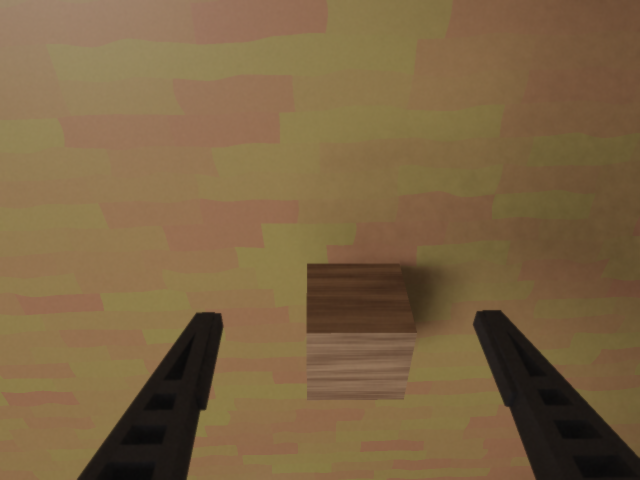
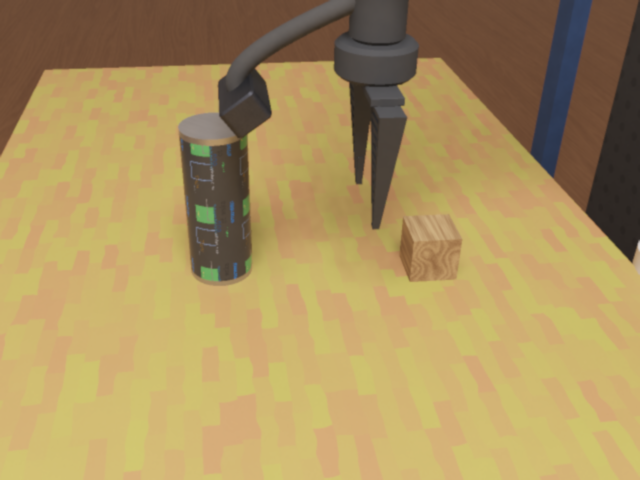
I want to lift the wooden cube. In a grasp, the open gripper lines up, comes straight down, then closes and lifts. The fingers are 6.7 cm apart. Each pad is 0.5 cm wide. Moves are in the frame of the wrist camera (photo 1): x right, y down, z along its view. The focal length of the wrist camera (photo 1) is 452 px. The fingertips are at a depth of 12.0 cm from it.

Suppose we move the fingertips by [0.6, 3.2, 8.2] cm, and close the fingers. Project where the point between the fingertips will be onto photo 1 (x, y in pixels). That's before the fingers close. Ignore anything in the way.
[351, 358]

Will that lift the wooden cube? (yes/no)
yes
